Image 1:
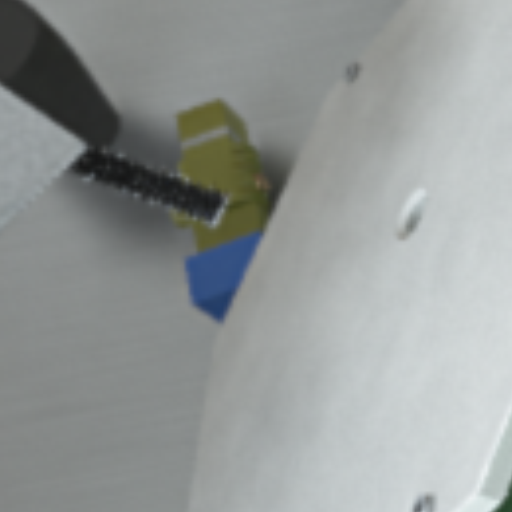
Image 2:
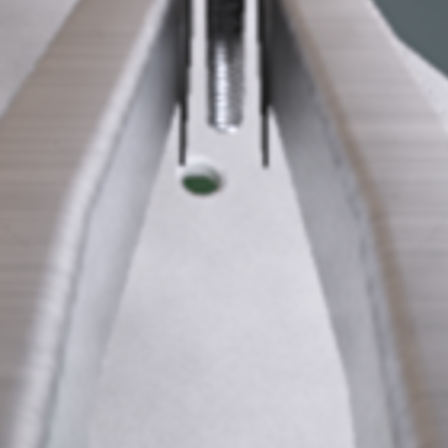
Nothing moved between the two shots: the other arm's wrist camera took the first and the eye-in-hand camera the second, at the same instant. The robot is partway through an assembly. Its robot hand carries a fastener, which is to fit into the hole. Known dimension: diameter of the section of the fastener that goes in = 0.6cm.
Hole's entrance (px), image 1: (411, 214)
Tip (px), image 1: (221, 210)
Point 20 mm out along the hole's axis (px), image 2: (219, 98)
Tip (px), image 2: (224, 119)
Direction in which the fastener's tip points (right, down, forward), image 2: [-0.02, 0.78, 0.62]
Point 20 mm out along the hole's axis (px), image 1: (286, 166)
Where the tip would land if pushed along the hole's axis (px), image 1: (388, 268)
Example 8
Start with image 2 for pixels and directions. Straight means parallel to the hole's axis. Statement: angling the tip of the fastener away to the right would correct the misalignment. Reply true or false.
false
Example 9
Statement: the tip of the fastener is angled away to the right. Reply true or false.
true
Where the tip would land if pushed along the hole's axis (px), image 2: (200, 220)
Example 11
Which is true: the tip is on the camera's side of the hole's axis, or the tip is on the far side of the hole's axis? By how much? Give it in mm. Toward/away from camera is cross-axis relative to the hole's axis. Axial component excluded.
9.4 mm to the camera's side
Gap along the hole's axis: 25.5 mm
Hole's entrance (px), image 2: (201, 175)
